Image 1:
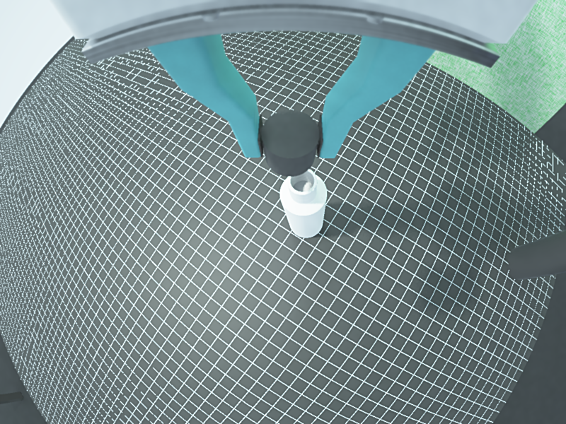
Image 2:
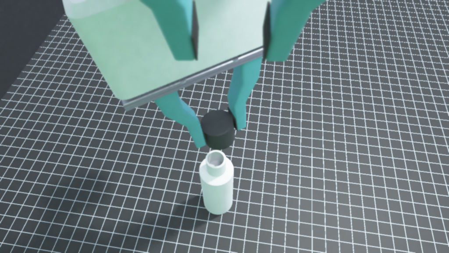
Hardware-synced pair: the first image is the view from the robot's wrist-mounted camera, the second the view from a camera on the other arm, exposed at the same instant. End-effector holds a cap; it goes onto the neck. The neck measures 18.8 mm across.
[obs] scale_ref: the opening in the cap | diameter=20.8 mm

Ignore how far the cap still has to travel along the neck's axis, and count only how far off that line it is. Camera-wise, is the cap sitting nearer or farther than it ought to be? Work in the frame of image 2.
farther

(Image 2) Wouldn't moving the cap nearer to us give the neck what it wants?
Yes

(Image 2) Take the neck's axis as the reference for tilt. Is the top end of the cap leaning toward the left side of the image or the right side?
Left side

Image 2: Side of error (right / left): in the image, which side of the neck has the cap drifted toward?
Right
